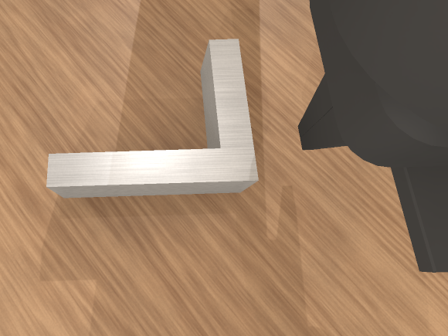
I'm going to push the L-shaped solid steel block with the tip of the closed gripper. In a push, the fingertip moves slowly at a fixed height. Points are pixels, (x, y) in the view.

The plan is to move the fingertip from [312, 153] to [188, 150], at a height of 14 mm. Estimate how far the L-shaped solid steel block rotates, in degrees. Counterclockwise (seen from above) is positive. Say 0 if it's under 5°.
0
